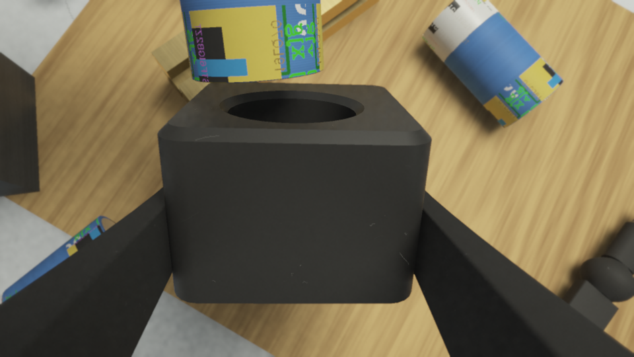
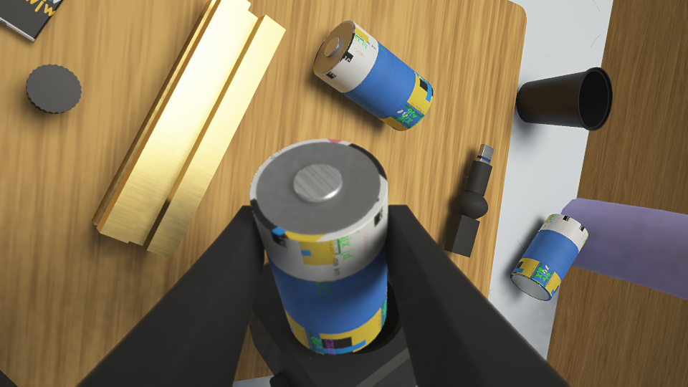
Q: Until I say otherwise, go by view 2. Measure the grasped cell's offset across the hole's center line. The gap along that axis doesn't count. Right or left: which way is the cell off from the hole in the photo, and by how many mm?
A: Left, 5.4 mm
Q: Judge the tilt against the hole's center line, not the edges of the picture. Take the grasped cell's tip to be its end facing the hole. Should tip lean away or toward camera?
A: toward
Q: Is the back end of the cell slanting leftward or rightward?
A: It slants leftward.
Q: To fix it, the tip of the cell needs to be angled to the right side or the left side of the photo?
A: It needs to be angled to the left side.
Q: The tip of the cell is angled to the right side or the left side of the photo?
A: It is angled to the right side.
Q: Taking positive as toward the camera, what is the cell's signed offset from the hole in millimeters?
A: +6.9 mm
